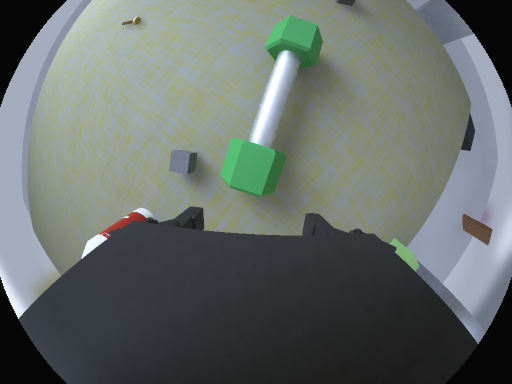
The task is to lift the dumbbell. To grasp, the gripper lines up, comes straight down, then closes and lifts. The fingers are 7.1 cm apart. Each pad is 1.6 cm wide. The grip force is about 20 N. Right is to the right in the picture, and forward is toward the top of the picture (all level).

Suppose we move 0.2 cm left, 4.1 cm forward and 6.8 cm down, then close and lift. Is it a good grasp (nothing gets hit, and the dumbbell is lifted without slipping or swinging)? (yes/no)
no

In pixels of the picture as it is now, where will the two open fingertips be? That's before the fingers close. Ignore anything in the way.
(219, 154) and (287, 158)

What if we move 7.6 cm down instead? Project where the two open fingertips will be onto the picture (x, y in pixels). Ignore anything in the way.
(224, 191) and (286, 194)

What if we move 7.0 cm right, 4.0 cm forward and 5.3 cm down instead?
(291, 156) and (355, 164)
